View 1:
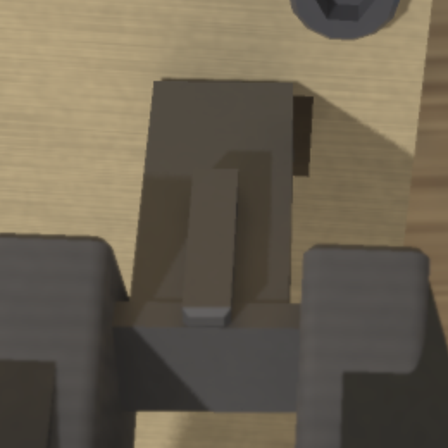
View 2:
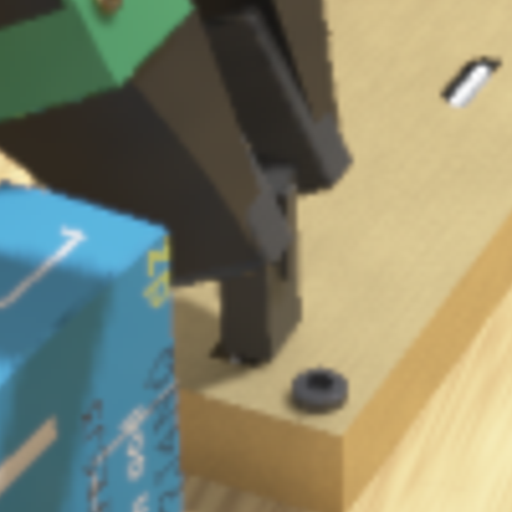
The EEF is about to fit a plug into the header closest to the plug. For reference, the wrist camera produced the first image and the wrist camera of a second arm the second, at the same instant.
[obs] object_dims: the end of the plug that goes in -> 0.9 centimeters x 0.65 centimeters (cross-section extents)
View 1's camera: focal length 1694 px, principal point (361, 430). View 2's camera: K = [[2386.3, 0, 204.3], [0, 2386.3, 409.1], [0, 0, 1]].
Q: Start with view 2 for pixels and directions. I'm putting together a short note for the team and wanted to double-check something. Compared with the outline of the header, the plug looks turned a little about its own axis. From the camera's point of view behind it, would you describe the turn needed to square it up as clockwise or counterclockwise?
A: Clockwise
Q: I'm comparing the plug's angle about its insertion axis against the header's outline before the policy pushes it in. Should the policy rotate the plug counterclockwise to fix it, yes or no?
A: No.
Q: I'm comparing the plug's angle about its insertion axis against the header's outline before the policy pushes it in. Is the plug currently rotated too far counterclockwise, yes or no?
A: Yes.
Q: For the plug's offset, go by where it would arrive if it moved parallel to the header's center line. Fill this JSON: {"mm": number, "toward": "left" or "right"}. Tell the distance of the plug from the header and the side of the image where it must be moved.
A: {"mm": 2, "toward": "left"}
